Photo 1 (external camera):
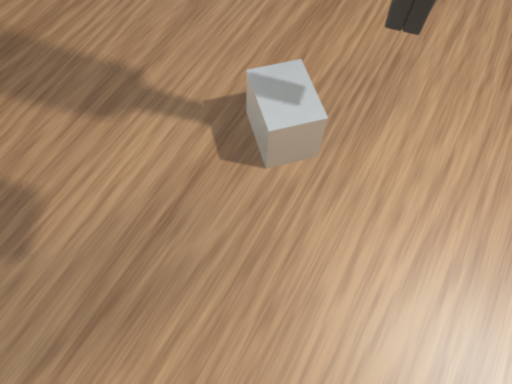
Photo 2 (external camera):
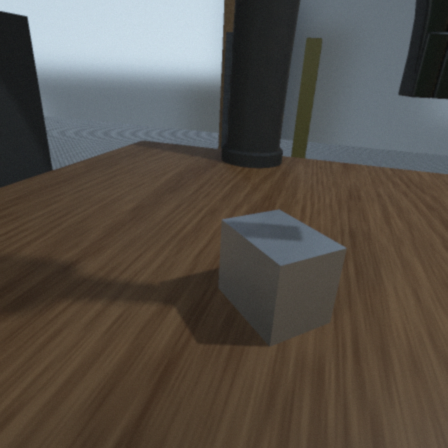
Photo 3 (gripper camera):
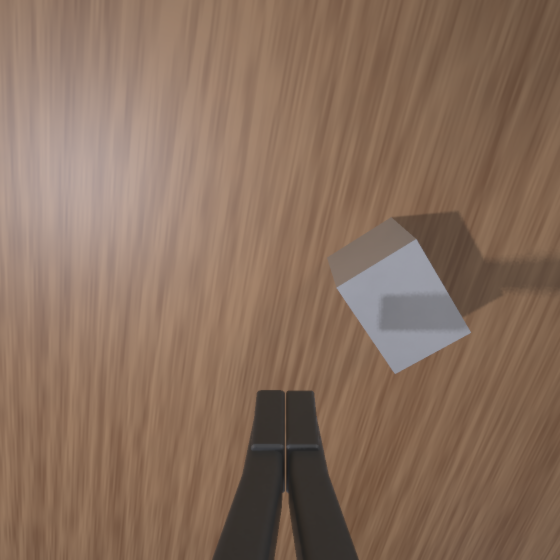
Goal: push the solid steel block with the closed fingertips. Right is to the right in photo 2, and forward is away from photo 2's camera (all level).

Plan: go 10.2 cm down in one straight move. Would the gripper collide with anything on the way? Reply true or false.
false
